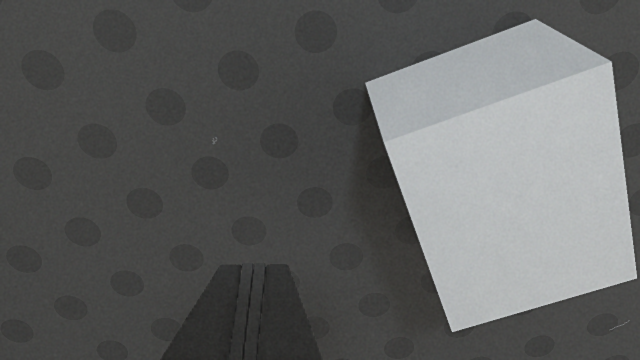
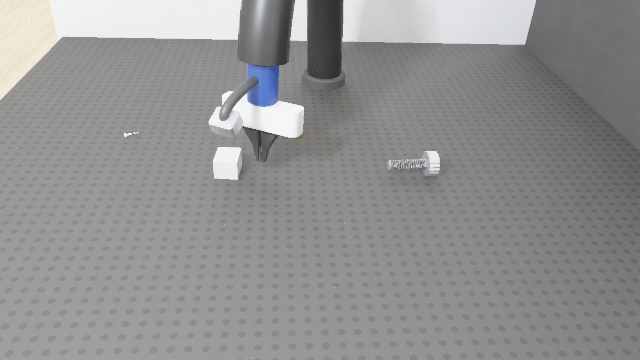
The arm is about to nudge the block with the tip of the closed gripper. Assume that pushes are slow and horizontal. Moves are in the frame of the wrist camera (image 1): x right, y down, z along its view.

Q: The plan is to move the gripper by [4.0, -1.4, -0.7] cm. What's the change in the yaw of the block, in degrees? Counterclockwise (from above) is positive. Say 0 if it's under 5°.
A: 0
